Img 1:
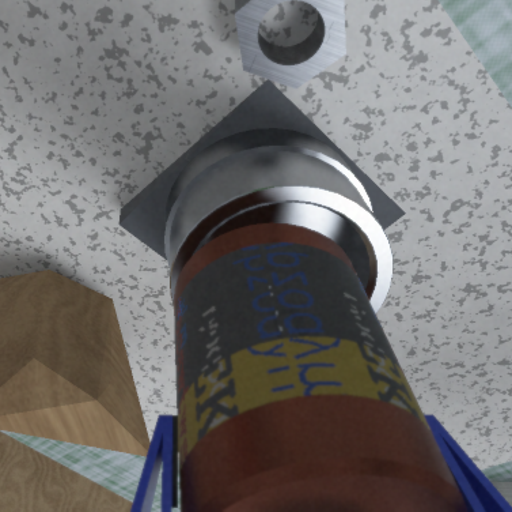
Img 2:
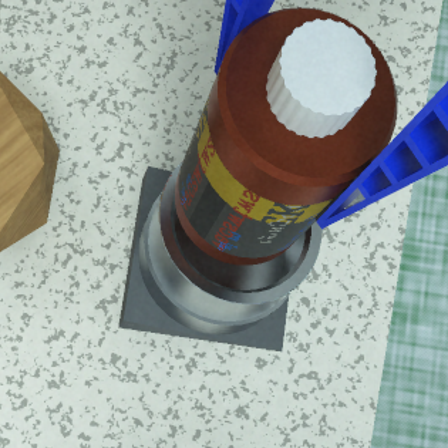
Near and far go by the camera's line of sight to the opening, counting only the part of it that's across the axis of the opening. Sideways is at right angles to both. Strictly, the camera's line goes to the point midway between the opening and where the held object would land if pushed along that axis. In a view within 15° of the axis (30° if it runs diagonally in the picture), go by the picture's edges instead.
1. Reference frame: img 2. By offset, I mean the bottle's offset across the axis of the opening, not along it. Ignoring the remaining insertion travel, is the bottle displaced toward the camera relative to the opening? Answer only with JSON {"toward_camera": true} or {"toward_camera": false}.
{"toward_camera": false}
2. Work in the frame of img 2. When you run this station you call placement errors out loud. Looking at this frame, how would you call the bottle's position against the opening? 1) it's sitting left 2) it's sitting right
1
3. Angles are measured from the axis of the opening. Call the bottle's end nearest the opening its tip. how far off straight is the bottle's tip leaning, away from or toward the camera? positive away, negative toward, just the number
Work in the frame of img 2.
+4°
